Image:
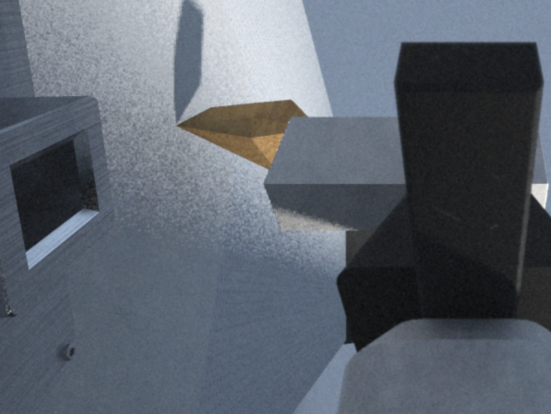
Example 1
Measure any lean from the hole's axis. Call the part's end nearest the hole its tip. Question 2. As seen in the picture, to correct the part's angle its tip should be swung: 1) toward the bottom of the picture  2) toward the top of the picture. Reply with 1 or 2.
1
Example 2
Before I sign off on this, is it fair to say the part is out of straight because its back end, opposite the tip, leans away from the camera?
No
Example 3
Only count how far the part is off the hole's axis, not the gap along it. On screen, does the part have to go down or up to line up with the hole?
Down
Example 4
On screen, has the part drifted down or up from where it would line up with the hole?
Up
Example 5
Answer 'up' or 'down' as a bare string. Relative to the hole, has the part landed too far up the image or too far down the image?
up
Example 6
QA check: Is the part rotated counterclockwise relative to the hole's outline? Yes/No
Yes
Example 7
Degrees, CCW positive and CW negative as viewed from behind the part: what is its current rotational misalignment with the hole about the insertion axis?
27°
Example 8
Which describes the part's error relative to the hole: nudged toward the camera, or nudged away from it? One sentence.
It's nudged away from the camera.
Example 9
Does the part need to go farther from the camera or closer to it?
Closer to the camera, by 5.0 mm.
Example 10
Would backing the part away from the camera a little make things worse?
Yes
